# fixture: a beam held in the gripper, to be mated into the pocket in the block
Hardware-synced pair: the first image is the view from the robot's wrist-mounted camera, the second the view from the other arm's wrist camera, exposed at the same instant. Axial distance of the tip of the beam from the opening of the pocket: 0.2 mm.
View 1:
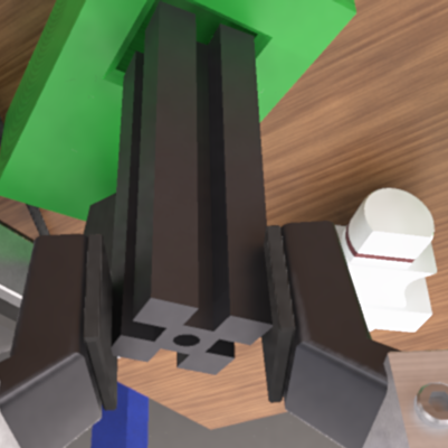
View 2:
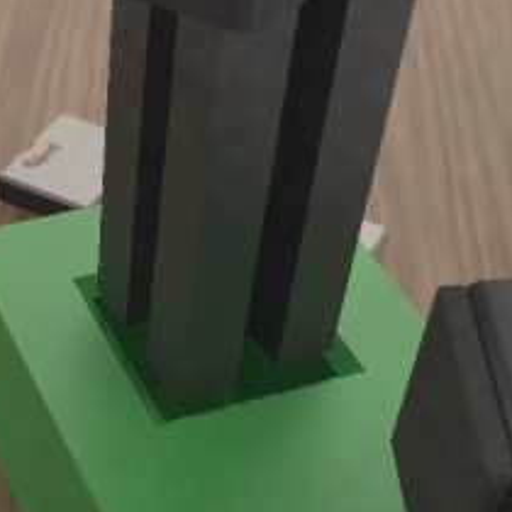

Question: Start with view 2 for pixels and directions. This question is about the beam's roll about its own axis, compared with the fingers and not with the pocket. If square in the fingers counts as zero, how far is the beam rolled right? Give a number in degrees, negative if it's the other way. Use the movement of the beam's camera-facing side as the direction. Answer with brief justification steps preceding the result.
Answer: Across its tip, its midline runs from (135, 342) to (285, 295)
Square in the fingers, that would run from (161, 364) to (259, 275)
So it's rolled about 26° left
Answer: -26
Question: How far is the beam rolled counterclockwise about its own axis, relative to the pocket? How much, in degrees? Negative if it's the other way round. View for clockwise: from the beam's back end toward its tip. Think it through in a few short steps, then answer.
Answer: Across its tip, its midline runs from (135, 342) to (285, 295)
Matched to the pocket, that would run from (132, 338) to (289, 299)
So it's rolled about 4° counterclockwise
Answer: 4
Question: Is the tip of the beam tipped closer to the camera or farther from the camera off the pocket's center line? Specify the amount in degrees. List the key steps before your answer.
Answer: If it were straight, the beam would be seen about 48° from end-on
It's seen about 48° from end-on
Its back end leans 48 - 48 = 0°
Answer: 0 degrees
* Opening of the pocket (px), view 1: (184, 58)
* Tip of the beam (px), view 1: (186, 57)
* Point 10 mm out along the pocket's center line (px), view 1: (185, 94)
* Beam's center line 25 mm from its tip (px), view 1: (186, 151)
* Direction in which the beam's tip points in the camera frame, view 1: [0.01, -0.87, 0.50]
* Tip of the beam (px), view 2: (212, 318)
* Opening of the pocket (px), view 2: (214, 323)
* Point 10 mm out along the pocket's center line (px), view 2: (224, 256)
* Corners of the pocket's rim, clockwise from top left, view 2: (93, 285), (256, 247), (342, 364), (166, 410)
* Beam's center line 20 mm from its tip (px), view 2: (232, 177)
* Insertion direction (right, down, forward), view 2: [-0.02, 0.67, 0.74]
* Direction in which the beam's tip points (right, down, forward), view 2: [-0.01, 0.67, 0.74]
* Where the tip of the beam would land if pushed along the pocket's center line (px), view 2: (211, 319)
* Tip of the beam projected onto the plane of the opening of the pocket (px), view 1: (186, 56)
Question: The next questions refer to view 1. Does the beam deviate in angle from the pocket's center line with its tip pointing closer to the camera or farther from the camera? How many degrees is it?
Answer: 0 degrees
